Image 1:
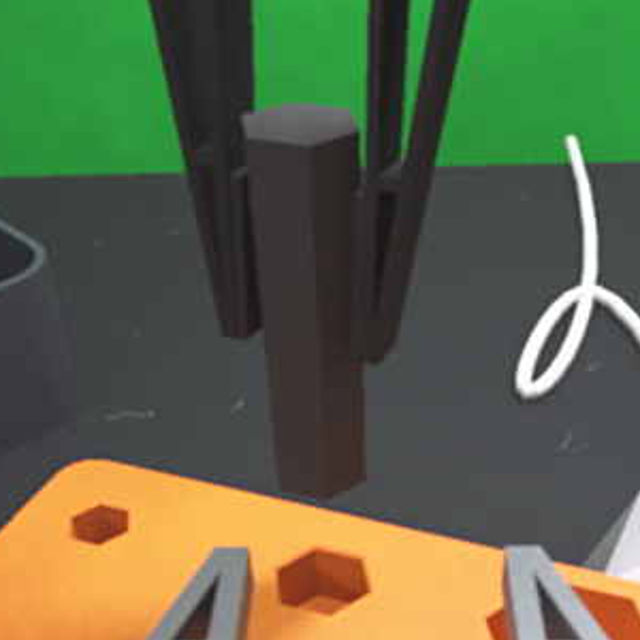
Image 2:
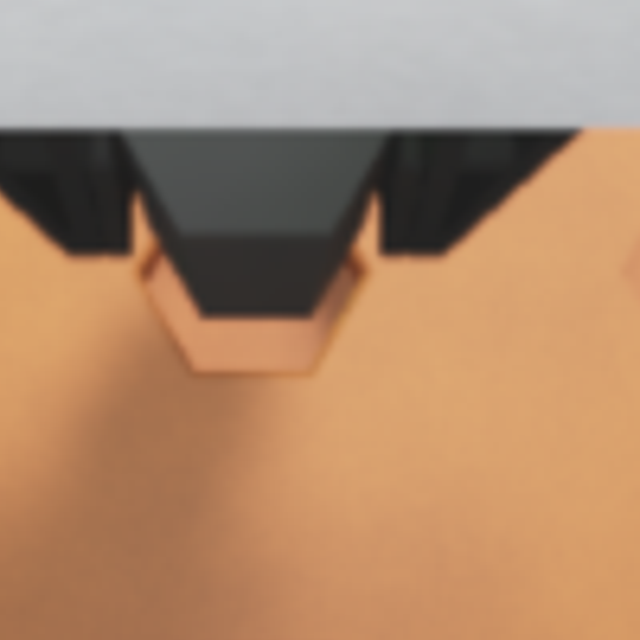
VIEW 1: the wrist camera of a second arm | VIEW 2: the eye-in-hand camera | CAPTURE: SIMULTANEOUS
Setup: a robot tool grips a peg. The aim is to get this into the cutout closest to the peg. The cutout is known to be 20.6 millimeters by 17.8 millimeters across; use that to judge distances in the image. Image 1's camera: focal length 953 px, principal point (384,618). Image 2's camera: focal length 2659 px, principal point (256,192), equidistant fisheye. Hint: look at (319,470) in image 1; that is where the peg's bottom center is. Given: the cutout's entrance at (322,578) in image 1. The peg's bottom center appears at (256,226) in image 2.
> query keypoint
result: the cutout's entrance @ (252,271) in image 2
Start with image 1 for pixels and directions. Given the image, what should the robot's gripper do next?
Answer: It's lined up and straight, so slide it straight in.
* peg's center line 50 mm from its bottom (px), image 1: (304,190)
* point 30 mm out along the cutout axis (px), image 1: (315,455)
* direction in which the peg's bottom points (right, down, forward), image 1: [0.00, 0.70, 0.71]
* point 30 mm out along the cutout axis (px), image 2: (251,230)
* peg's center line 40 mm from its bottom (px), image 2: (256,152)
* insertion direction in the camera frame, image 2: [0.00, 0.14, 0.99]
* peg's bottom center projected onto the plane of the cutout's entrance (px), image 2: (256,262)
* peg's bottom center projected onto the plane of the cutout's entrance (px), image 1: (325,576)
